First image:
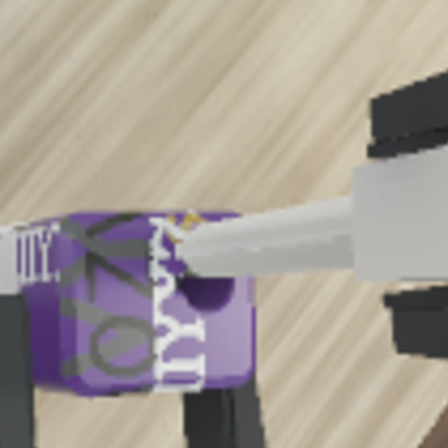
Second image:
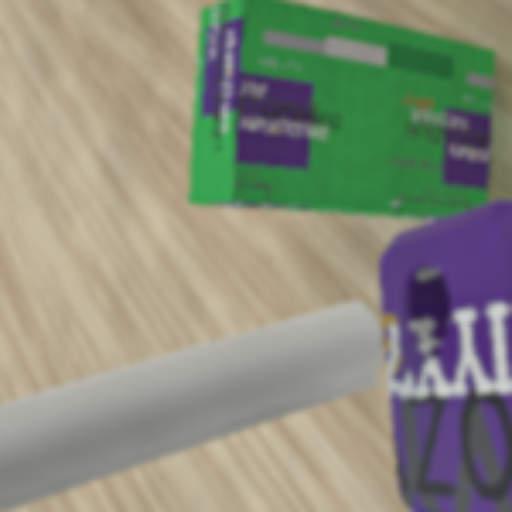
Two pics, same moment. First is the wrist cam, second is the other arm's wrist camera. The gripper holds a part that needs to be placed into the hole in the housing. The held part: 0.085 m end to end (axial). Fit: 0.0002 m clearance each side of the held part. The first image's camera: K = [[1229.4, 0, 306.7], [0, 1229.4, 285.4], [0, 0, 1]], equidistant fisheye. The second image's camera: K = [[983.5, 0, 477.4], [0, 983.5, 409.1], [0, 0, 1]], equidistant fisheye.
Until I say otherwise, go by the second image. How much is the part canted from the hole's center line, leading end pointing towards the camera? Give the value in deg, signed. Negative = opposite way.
-1
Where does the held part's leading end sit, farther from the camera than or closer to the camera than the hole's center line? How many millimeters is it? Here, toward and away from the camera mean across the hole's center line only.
4.2 mm farther
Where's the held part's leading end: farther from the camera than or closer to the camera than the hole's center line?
farther
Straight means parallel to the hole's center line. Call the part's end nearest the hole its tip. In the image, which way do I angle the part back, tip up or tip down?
Tip down
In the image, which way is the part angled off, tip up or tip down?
Tip up
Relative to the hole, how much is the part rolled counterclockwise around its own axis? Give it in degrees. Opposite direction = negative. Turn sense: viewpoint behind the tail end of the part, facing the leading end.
-2
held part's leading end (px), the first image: (208, 251)
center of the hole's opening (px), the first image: (208, 283)
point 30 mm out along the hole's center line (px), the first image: (327, 277)
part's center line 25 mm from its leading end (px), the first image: (272, 242)
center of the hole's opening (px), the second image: (425, 306)
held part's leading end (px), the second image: (363, 337)
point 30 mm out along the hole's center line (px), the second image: (128, 323)
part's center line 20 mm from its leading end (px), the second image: (180, 393)
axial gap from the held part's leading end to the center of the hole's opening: 4.8 mm
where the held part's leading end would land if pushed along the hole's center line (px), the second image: (405, 334)
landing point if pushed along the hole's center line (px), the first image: (192, 252)
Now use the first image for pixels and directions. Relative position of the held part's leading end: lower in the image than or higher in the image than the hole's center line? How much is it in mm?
4.5 mm higher
